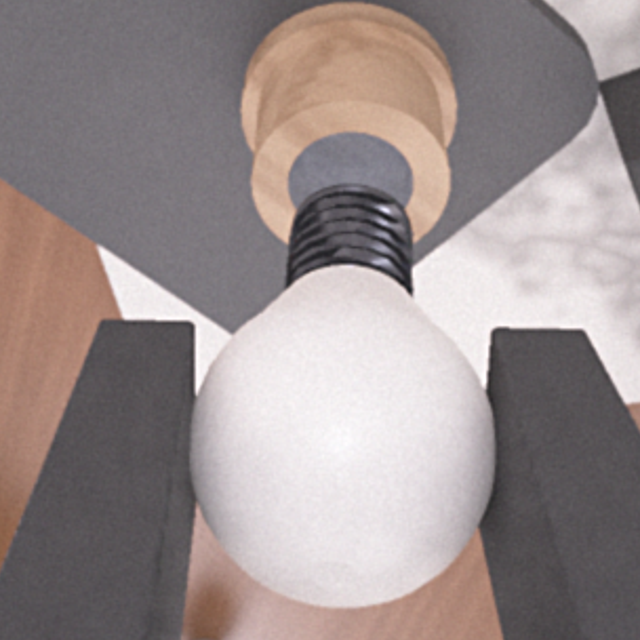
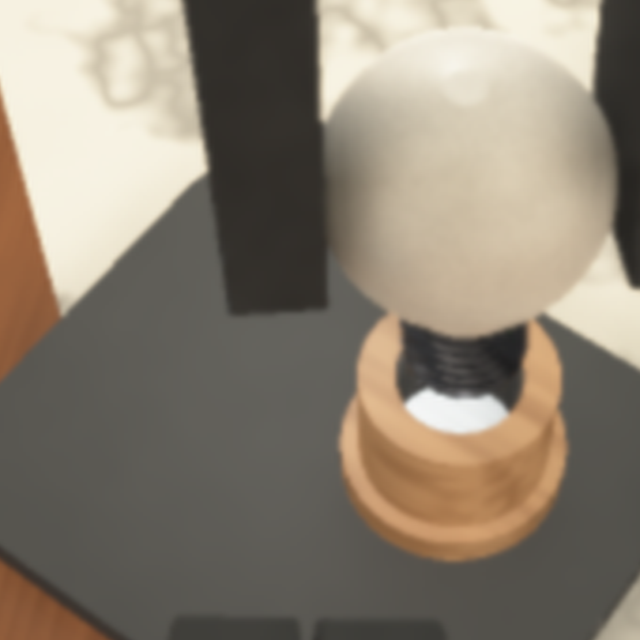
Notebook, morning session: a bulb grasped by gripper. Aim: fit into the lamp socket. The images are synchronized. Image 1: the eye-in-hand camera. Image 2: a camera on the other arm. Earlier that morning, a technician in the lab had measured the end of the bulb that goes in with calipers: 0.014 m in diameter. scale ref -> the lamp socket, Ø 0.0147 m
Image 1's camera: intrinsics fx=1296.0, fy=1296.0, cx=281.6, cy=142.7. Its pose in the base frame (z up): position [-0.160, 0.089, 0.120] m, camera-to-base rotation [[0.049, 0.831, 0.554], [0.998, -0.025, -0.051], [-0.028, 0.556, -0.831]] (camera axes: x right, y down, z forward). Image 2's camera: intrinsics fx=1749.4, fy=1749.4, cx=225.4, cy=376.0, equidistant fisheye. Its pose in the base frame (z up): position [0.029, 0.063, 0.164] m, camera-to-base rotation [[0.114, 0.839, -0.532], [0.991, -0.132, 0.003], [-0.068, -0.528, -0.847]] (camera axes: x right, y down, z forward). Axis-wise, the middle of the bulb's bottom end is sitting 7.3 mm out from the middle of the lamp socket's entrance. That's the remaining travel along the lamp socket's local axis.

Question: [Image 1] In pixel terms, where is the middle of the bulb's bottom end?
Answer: [351, 228]
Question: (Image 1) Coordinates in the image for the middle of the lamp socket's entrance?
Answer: [350, 184]
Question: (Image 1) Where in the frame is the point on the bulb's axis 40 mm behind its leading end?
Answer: [337, 525]
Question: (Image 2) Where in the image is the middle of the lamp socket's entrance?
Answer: [459, 375]
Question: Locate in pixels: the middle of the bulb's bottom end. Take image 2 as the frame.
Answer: [464, 346]
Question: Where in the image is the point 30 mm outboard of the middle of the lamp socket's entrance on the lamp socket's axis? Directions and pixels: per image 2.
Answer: [472, 213]
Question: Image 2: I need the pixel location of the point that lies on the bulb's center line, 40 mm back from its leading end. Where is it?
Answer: [466, 122]
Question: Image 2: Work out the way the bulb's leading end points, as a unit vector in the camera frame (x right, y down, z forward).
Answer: [0.11, 0.48, 0.87]
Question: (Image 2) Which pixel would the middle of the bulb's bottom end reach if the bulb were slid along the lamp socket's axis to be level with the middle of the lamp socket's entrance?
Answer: [461, 381]
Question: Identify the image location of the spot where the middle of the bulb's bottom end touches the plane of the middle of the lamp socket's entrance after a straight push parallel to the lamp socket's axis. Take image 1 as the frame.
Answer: [350, 190]
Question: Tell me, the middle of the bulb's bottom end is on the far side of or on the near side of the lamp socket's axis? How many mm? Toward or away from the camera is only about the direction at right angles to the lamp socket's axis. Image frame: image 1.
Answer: far side, 0.9 mm
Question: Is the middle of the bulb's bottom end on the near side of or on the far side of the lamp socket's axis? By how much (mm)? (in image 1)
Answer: far side, 0.9 mm
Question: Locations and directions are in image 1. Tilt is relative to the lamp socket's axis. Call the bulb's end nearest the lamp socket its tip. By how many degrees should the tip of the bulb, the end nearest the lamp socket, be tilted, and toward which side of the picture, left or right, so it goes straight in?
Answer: 3° to the left
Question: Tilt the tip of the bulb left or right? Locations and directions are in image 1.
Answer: Left
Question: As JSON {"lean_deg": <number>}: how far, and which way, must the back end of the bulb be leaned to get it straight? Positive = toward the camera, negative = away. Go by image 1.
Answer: {"lean_deg": 3}
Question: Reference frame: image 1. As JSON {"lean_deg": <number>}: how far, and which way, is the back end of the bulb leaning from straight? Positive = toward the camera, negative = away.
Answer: {"lean_deg": -3}
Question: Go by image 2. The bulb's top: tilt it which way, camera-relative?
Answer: Away from the camera.
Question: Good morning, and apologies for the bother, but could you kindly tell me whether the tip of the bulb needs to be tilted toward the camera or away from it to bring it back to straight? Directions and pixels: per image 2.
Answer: Toward
